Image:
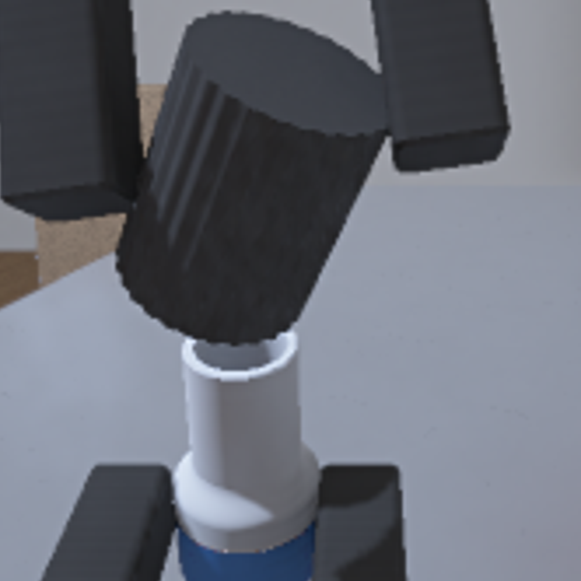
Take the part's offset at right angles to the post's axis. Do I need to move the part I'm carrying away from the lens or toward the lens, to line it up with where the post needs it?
I need to move it away from the lens.

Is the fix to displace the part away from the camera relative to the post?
Yes

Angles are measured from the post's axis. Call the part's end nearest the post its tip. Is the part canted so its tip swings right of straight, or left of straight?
Left

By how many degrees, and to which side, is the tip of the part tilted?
20° to the left

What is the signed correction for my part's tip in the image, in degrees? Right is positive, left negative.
20°

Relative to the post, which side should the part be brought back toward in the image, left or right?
Right

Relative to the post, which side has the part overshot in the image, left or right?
Left

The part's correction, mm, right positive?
2.4 mm

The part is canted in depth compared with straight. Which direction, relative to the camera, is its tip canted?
Away from the camera
